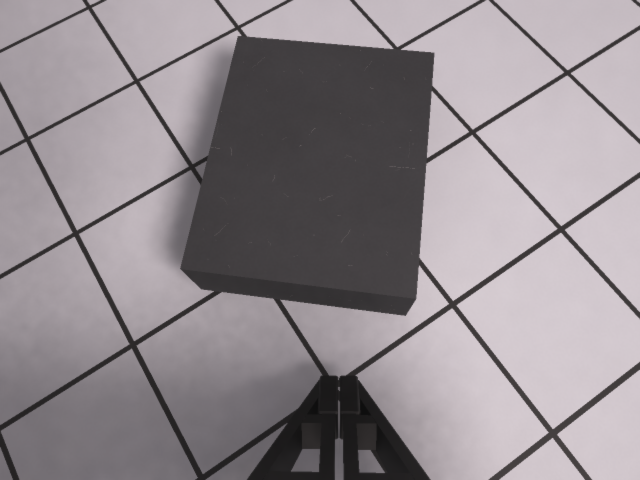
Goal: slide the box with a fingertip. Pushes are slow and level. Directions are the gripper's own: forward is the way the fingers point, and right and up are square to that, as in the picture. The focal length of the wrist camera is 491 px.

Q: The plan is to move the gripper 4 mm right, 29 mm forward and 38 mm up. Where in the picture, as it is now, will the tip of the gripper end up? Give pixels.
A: [352, 229]

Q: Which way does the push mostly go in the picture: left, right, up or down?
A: up

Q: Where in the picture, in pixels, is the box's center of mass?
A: [318, 170]

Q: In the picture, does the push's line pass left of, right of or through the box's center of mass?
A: Right of it

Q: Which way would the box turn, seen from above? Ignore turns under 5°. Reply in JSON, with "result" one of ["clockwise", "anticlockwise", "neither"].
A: {"result": "anticlockwise"}
